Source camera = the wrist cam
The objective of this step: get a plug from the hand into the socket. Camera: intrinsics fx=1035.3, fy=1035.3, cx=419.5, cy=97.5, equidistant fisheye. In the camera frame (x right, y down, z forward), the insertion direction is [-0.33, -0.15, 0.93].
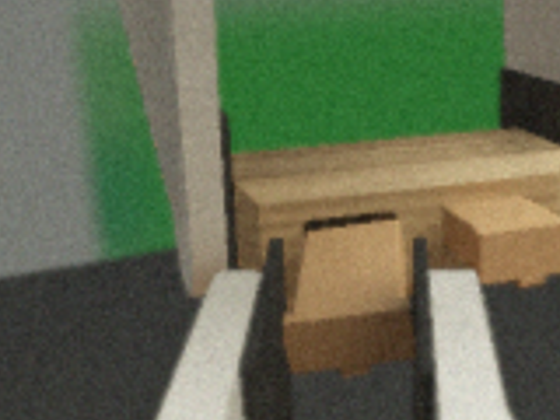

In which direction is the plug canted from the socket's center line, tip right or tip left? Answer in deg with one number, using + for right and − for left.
18
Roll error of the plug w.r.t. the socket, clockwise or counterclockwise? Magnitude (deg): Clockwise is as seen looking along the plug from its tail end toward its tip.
9° counterclockwise
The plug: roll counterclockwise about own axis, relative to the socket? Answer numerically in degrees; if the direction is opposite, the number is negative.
9
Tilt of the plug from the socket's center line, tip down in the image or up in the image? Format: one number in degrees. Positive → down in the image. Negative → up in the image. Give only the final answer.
-8
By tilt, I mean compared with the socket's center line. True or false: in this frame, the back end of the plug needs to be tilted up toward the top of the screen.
True
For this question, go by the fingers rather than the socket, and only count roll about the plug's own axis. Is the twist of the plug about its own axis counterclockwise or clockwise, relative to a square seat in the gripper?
Counterclockwise
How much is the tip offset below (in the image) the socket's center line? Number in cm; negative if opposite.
0.02
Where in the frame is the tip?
[356, 244]
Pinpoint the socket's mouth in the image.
[351, 238]
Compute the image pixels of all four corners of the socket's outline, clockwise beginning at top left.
[302, 220], [396, 210], [398, 255], [305, 267]
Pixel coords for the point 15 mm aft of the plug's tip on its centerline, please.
[351, 309]
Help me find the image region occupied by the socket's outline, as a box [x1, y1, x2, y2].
[302, 210, 398, 267]
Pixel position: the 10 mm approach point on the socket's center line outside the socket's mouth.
[377, 264]
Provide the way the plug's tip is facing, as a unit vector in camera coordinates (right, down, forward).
[-0.03, -0.30, 0.95]
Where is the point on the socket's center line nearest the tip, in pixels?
[356, 243]
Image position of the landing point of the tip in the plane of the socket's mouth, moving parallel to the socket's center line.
[351, 240]
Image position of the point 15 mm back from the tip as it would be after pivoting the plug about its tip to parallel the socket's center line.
[398, 287]
